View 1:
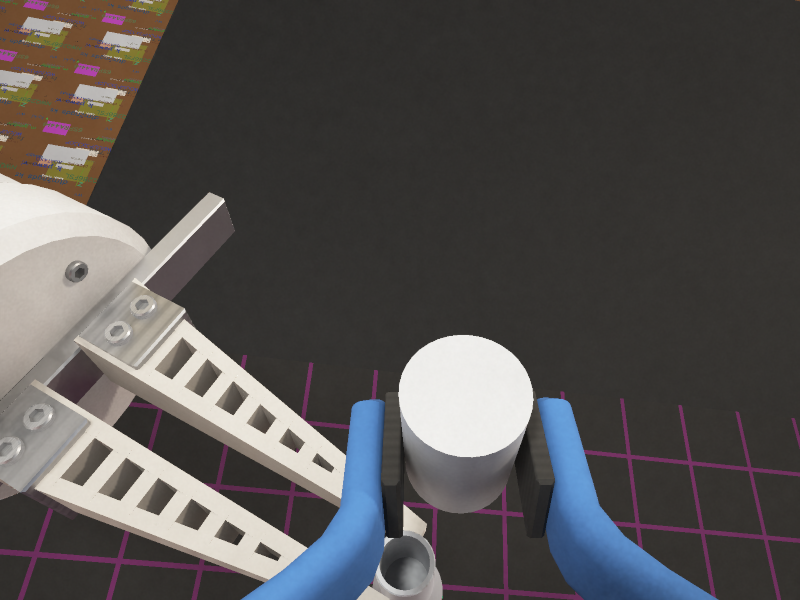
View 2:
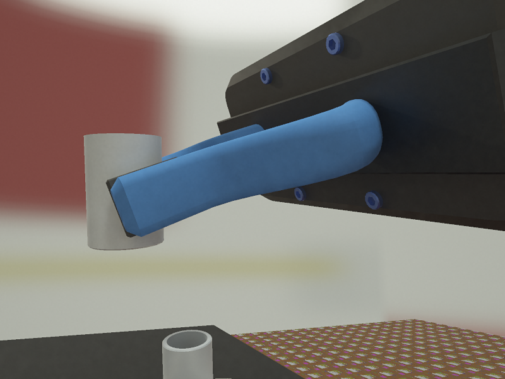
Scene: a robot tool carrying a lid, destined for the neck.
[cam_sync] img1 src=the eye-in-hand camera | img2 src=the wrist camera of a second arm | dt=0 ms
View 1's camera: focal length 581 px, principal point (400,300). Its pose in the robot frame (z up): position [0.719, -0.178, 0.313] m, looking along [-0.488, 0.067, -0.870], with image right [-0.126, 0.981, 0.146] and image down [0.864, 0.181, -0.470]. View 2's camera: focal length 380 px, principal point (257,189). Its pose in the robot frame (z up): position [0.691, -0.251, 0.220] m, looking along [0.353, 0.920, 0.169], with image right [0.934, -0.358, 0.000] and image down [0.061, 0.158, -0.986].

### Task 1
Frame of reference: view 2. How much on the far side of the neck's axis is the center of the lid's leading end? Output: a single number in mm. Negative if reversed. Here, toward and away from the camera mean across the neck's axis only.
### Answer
6
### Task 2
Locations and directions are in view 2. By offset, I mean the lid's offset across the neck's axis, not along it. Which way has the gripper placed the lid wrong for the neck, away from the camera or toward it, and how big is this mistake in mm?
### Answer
Away from the camera, 6 mm.
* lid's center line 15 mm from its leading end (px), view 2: (125,177)
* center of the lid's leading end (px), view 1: (457,459)
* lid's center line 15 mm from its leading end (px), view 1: (461,421)
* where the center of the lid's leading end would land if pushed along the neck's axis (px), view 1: (451,499)
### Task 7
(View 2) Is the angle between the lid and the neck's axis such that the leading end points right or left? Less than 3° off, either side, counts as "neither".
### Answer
neither
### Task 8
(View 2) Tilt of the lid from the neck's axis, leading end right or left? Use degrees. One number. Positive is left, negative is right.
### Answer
0.2
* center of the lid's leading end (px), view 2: (126,243)
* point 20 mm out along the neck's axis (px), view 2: (184,250)
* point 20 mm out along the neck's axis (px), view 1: (401,534)
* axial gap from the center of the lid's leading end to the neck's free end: 21 mm
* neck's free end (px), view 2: (187,339)
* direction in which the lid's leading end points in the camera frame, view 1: [0.04, 0.57, 0.82]
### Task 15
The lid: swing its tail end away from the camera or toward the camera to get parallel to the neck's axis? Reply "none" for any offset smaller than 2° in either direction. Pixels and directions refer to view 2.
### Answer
none
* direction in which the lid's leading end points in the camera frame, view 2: [0.01, 1.00, 0.05]
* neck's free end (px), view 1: (404,562)
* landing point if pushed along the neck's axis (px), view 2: (130,335)
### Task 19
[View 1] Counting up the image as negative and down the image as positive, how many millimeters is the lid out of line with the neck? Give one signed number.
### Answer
-11 mm
